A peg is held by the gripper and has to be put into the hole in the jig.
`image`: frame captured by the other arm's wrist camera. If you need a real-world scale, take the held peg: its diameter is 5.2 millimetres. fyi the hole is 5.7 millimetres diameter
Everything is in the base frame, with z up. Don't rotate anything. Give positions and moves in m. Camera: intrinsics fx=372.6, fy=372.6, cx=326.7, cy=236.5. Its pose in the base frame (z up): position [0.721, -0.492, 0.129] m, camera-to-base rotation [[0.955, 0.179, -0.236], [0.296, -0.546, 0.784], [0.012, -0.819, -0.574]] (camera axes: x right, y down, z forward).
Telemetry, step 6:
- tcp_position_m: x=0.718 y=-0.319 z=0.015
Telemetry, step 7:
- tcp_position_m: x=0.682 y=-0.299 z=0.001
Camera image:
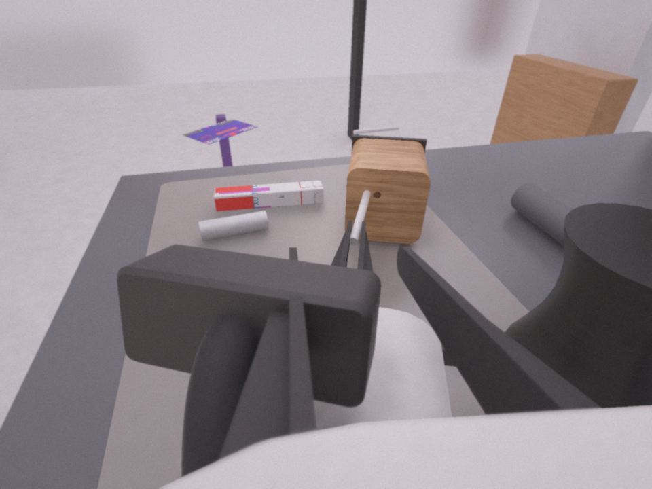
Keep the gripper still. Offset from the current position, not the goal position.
x=0.000 y=0.000 z=0.000
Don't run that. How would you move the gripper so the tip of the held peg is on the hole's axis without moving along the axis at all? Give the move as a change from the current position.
x=0.007 y=0.001 z=-0.001
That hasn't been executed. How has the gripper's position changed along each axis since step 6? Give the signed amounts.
x=-0.036 y=0.020 z=-0.014
